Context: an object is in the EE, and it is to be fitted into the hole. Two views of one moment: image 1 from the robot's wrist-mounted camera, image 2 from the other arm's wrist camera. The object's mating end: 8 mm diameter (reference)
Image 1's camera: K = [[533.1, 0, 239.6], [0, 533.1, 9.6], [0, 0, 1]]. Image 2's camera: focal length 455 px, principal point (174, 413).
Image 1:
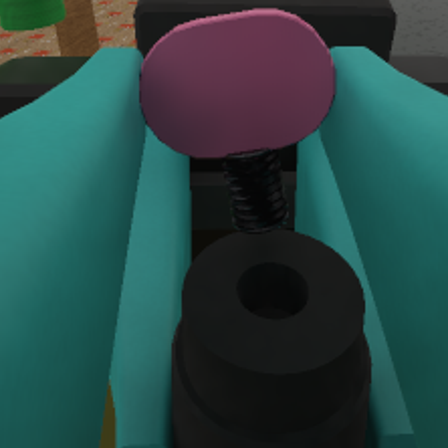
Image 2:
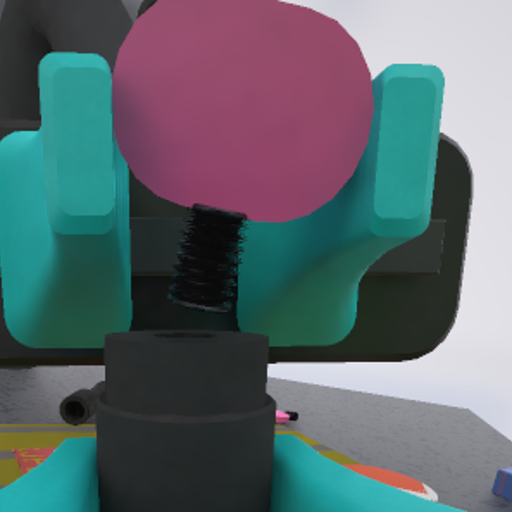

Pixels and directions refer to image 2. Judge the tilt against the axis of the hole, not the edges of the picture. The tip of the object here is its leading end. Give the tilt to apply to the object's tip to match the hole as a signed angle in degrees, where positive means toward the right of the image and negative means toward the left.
+11.0°
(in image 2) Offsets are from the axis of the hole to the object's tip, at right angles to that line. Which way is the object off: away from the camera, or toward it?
toward
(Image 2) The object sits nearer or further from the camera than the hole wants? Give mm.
Nearer, 8 mm.
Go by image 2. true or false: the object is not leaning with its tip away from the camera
false
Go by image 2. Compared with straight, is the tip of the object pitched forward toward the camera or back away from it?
The tip is pitched back away from the camera.
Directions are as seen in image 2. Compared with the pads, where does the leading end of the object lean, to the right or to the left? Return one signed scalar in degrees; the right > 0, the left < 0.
-10.2
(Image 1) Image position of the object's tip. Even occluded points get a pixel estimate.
(261, 219)
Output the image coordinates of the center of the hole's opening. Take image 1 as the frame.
(272, 289)
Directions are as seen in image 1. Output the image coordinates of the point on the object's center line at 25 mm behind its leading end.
(229, 41)
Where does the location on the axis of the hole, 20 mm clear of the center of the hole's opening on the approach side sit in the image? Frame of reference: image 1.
(278, 147)
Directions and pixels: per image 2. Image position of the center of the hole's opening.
(186, 335)
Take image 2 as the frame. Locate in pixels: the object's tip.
(198, 304)
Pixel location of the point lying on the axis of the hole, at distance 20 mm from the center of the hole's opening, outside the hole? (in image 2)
(188, 177)
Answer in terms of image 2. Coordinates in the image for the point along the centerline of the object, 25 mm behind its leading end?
(252, 51)
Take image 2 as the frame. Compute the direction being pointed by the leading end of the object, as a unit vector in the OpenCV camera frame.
[-0.19, 0.89, 0.42]
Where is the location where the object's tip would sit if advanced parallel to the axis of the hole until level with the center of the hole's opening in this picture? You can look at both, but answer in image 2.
(198, 340)
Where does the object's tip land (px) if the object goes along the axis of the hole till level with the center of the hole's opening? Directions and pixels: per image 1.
(260, 245)
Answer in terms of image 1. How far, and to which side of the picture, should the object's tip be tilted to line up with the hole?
11.3° to the left
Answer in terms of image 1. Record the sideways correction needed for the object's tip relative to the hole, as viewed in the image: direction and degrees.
Left, 11.3°
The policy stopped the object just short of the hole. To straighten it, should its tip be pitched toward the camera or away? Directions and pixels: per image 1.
Its tip should be pitched away from the camera.
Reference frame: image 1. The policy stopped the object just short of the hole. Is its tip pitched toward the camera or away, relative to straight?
Its tip is pitched toward the camera.
